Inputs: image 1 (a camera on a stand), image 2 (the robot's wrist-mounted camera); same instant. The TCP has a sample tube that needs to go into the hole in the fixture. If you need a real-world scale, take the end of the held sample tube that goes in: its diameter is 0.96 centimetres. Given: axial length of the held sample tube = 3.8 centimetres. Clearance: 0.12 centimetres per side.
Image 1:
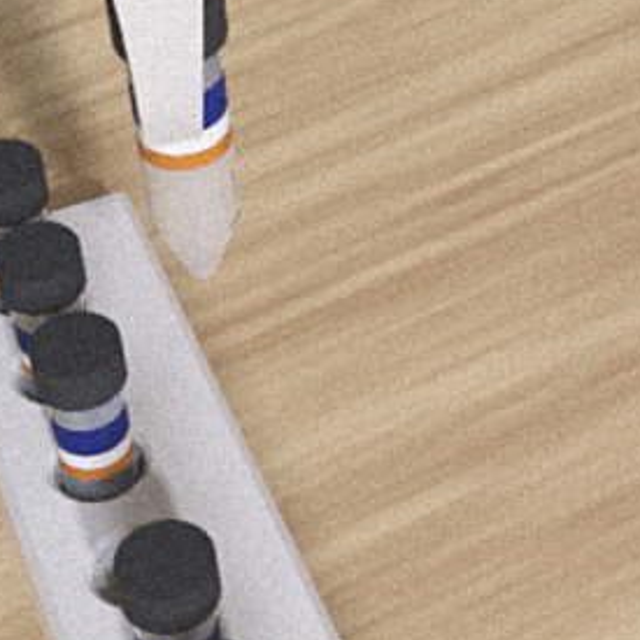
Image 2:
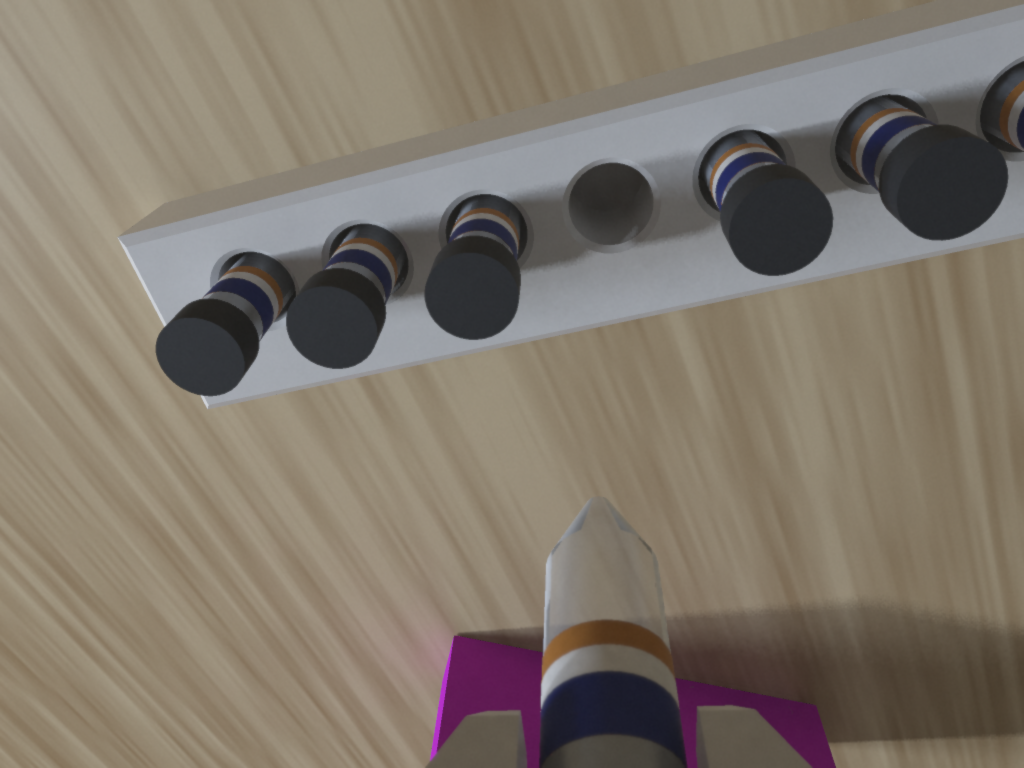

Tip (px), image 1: x=202, y=271
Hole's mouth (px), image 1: x=140, y=564
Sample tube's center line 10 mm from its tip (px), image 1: x=193, y=202
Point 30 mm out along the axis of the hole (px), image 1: x=107, y=396
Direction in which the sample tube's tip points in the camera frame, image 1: [0.03, 0.76, 0.65]
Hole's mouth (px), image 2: x=611, y=206
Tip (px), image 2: x=598, y=506
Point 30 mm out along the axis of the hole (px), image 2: x=625, y=293
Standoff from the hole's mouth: 5.03 cm
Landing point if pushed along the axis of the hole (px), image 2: x=585, y=291
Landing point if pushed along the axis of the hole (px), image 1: x=247, y=569
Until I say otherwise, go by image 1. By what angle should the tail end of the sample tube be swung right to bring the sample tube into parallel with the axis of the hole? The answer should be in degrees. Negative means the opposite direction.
0
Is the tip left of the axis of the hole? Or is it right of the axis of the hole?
Right
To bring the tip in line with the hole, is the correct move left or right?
Left
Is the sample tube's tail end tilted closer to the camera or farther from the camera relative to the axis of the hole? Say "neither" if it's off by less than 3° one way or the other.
neither
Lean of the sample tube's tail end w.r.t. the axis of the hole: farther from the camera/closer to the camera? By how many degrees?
0°
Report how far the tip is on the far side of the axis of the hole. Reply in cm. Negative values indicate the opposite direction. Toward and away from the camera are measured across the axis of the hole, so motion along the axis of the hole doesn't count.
-0.40
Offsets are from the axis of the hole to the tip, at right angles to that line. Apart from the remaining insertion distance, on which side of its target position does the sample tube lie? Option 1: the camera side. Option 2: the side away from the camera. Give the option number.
1
